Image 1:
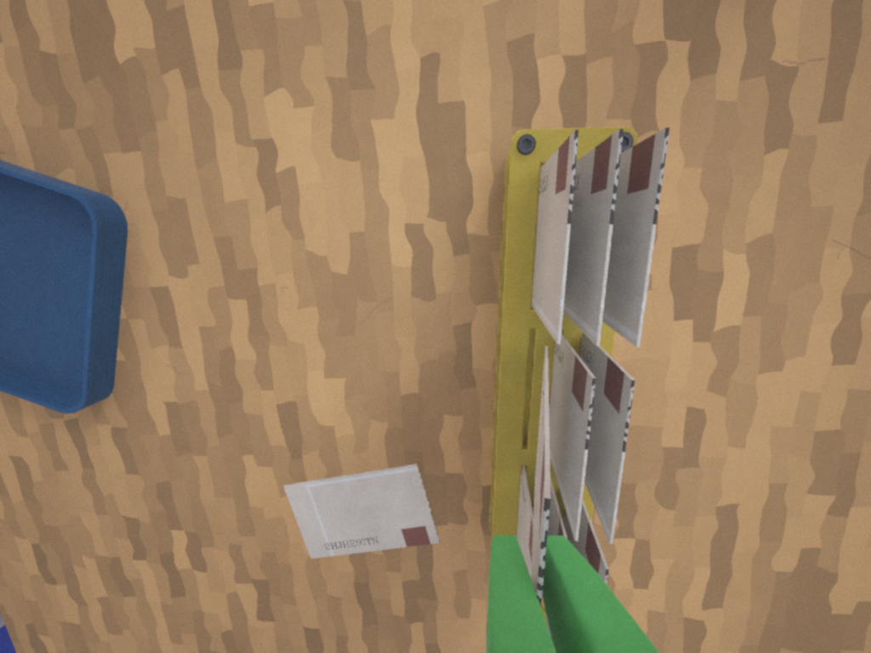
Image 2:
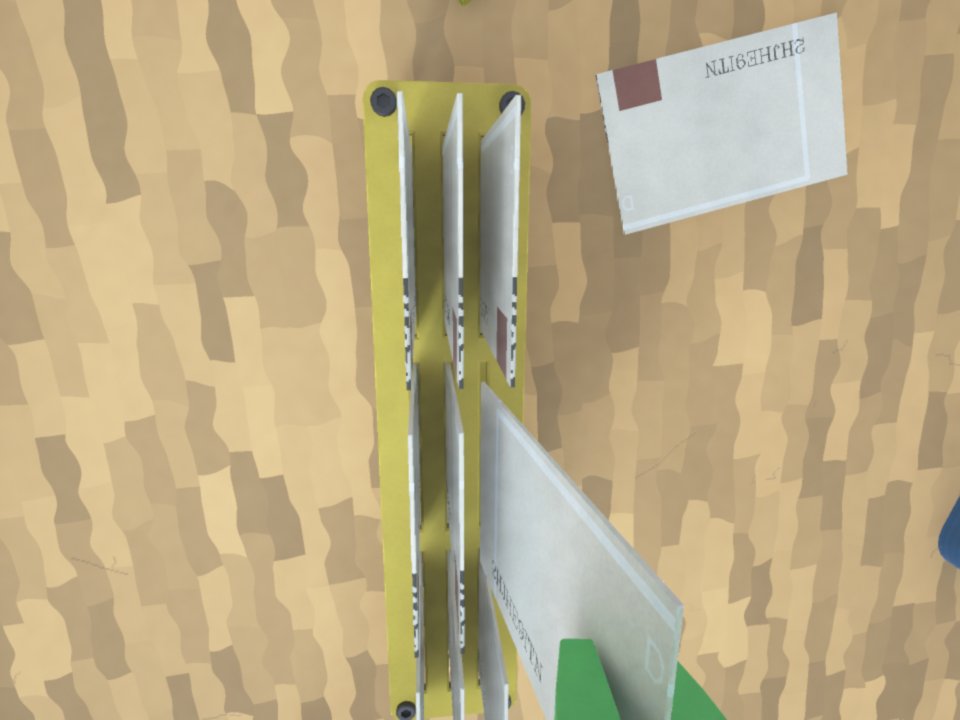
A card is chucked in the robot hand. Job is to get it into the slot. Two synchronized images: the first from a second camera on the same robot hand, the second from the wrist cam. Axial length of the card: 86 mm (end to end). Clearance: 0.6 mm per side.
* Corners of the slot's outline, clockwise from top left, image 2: (480, 363), (487, 363), (486, 526), (479, 526)
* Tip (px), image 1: (541, 414)
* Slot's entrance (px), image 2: (483, 448)
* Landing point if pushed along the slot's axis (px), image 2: (475, 446)
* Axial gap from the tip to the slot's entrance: 19.0 mm
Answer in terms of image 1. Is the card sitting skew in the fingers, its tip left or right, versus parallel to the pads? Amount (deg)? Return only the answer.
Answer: 15 degrees right
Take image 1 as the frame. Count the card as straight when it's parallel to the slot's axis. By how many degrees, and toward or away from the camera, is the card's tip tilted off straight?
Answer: 3 degrees, away from the camera.
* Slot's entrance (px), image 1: (528, 392)
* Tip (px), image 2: (481, 475)
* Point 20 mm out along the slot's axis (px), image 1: (535, 413)
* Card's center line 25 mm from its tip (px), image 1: (540, 448)
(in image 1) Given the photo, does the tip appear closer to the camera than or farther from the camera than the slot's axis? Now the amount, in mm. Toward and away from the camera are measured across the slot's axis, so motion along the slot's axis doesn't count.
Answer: 1.4 mm farther
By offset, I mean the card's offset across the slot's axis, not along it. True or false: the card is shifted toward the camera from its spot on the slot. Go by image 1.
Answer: False
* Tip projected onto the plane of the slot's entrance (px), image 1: (534, 394)
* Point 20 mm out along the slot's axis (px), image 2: (491, 478)
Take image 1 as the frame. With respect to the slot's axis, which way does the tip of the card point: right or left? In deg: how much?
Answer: 8 degrees right
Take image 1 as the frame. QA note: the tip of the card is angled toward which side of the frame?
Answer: Right
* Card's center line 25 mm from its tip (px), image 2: (509, 524)
